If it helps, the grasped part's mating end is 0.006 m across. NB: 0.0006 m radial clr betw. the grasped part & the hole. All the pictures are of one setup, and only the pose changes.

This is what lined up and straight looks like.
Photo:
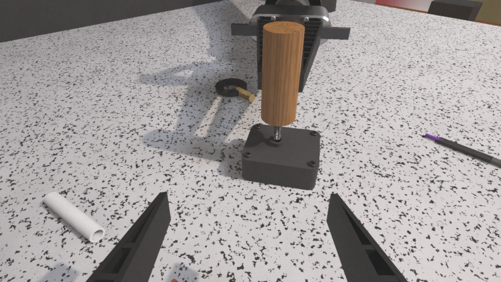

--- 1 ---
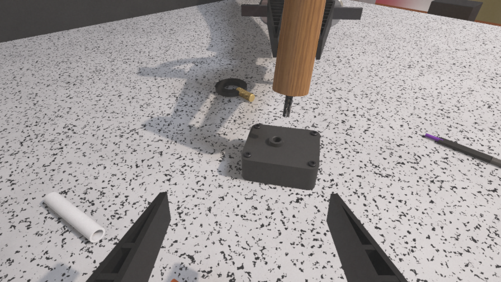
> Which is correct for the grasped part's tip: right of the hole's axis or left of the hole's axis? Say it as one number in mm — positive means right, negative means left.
6
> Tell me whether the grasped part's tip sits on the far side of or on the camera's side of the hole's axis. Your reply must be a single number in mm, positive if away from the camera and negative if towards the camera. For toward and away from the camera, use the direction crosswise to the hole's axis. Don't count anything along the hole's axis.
1
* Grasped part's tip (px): (286,116)
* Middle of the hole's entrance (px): (276,139)

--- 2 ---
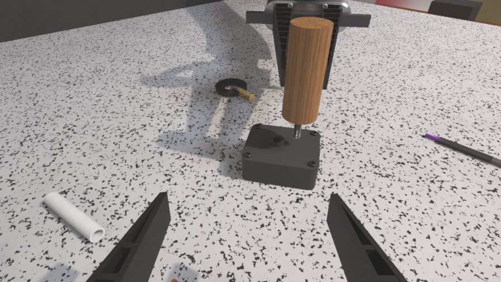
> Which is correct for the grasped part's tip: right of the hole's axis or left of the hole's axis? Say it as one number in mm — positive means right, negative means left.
16
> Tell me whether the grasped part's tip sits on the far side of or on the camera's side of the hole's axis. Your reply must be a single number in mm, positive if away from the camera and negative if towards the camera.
-1
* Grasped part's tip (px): (296,136)
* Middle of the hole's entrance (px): (276,139)

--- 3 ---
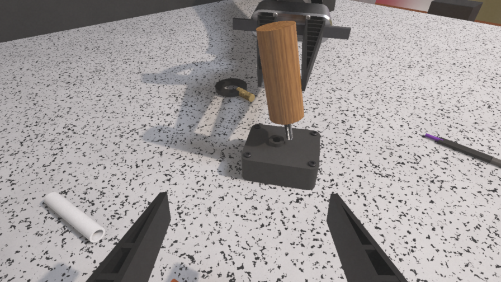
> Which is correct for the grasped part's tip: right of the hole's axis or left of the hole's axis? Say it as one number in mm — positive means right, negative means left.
10
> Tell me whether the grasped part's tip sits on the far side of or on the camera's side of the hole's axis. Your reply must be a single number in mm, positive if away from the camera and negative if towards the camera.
0
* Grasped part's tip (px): (289,138)
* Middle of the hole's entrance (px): (276,139)

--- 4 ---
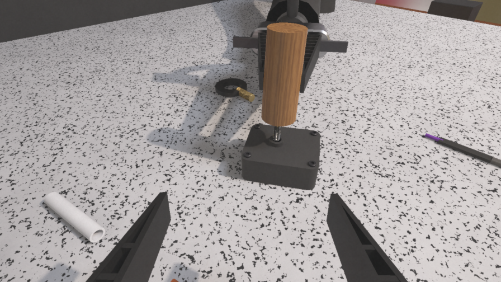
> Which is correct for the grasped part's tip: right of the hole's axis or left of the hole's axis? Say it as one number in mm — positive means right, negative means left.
0
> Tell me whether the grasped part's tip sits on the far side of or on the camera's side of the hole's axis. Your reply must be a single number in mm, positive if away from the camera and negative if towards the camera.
0
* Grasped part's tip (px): (276,138)
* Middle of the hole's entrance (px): (276,139)
